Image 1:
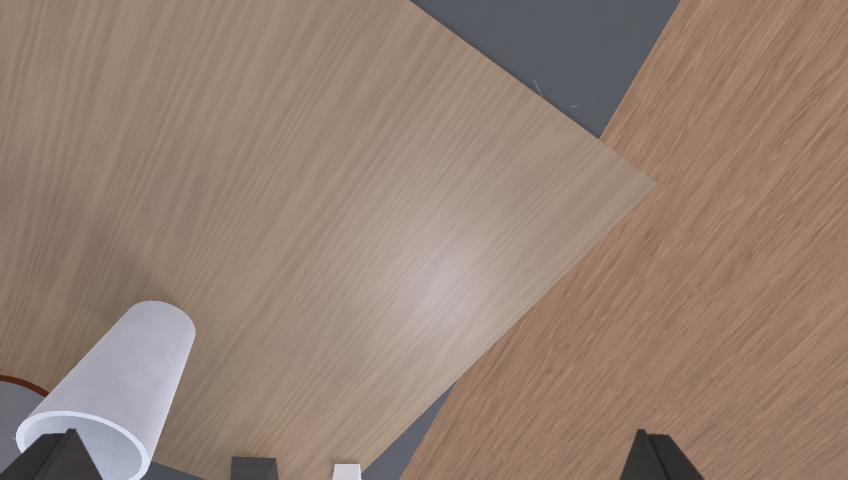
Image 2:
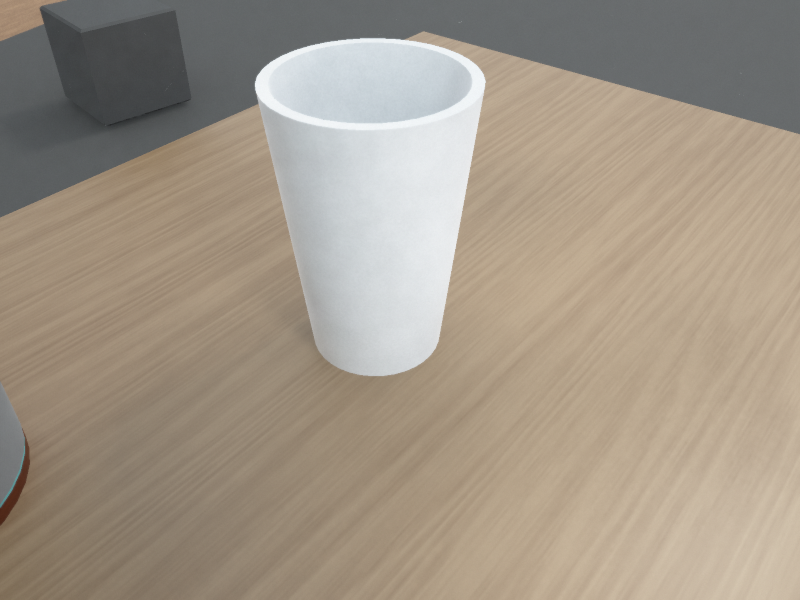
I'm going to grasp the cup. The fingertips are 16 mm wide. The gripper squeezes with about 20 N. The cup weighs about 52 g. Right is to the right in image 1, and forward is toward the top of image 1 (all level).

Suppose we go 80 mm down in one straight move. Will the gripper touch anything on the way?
No.
